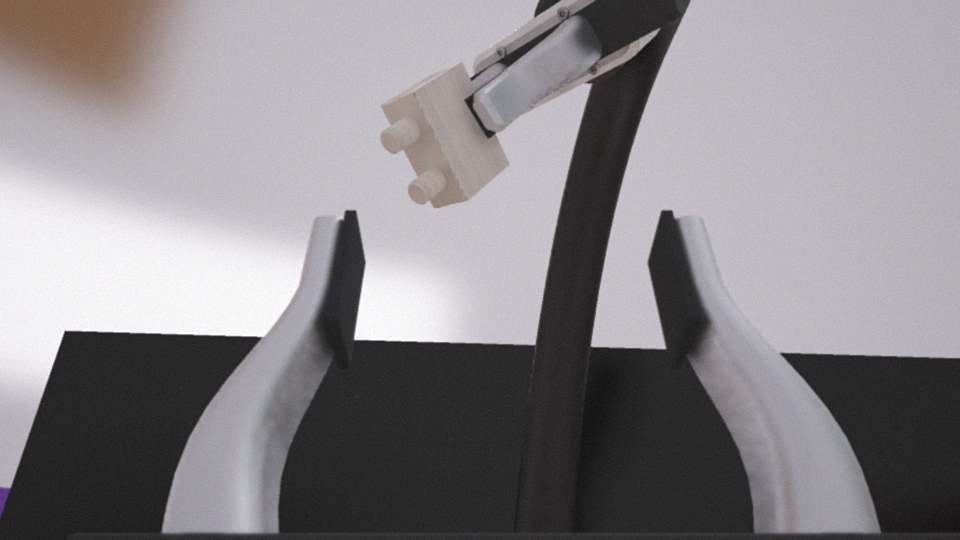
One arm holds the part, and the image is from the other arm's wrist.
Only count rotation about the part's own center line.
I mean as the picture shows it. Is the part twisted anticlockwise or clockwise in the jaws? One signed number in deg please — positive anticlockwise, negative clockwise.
-7

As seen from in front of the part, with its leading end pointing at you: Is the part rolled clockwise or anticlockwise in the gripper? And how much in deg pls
7° clockwise

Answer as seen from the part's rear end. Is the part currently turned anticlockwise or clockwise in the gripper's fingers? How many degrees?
7° anticlockwise
